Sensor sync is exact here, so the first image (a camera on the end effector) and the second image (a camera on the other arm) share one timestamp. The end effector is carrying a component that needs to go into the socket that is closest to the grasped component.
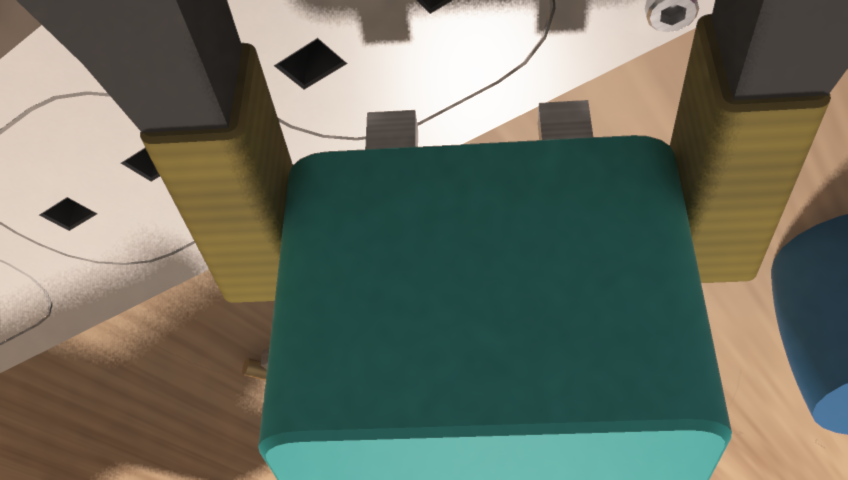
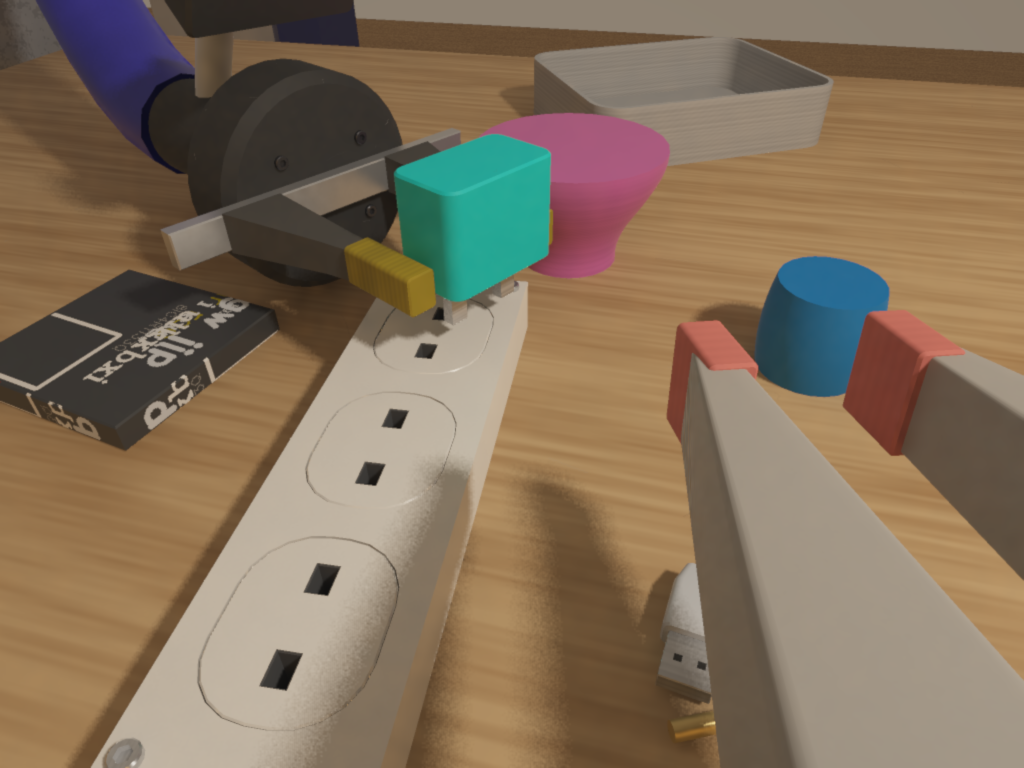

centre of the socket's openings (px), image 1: [372, 26]
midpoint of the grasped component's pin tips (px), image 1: [477, 114]
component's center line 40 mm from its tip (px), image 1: [489, 398]
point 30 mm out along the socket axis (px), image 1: [363, 216]
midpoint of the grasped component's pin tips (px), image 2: [480, 306]
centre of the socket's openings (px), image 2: [434, 331]
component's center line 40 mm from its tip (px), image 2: [475, 191]
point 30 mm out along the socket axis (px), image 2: [427, 250]
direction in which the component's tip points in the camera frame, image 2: [0.01, 0.78, 0.62]
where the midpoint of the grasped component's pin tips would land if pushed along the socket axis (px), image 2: [481, 326]
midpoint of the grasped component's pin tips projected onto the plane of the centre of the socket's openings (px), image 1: [475, 71]

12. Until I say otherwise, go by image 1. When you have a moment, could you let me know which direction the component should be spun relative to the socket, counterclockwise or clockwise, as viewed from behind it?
Counterclockwise

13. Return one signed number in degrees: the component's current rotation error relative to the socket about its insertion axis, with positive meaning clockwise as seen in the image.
33.2

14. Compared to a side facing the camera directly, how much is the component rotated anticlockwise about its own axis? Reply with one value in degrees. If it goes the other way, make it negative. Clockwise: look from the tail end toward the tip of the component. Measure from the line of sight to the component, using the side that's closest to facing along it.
0.2

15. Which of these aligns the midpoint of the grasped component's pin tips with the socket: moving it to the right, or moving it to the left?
left

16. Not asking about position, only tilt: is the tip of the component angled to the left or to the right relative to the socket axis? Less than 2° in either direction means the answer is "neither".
neither

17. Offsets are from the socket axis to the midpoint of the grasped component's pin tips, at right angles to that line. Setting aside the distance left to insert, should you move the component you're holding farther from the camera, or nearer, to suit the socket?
Nearer
